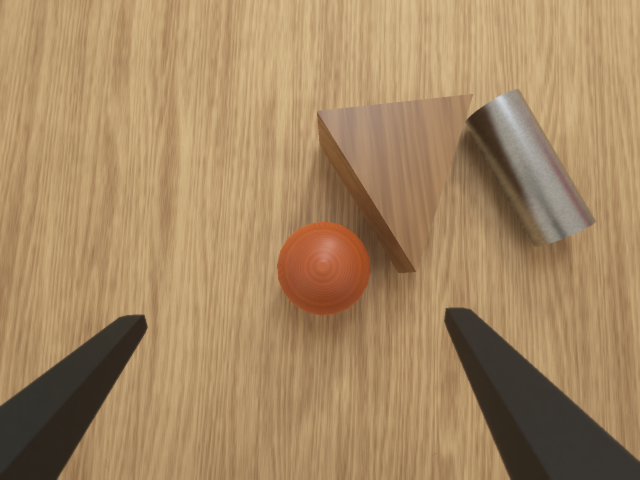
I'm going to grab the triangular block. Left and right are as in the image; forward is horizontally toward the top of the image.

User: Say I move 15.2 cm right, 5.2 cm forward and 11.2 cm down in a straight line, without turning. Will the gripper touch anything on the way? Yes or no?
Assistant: Yes
